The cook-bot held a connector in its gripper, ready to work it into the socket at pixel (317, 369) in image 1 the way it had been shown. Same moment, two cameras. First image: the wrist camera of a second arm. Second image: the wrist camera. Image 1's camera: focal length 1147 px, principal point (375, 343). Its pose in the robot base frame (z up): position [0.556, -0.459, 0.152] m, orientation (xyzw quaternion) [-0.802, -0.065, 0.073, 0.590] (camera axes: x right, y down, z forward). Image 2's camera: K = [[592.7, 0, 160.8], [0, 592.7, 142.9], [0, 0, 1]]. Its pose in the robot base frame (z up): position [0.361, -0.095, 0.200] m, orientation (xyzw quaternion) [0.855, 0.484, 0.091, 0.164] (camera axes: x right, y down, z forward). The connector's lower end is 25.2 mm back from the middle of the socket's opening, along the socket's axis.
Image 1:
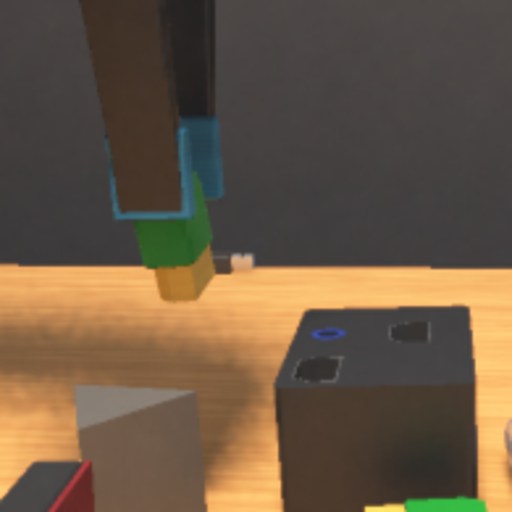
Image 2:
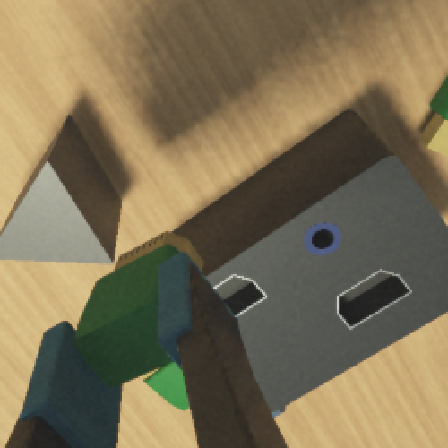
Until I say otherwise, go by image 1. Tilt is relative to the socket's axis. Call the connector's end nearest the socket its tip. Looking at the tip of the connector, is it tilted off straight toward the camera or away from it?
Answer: Away

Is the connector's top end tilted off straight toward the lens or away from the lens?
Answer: Toward the lens, 5 degrees.

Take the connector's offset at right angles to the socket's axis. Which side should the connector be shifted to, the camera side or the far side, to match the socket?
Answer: The camera side, 9.4 mm.

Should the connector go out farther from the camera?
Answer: No

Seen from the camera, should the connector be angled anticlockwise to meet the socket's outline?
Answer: Yes

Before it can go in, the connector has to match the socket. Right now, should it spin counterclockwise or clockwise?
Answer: counterclockwise

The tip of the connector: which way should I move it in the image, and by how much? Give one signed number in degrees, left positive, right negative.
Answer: 7°

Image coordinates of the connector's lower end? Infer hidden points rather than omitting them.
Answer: (187, 289)

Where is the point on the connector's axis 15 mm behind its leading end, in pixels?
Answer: (177, 242)

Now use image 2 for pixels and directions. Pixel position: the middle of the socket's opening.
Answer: (225, 301)

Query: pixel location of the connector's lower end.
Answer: (156, 260)

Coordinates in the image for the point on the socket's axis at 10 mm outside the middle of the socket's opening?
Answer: (229, 322)

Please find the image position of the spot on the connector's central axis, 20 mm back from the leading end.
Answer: (142, 307)

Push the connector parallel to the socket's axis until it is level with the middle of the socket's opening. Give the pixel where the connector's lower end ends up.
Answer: (157, 214)

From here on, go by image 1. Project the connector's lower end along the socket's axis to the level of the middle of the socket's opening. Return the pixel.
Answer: (194, 368)
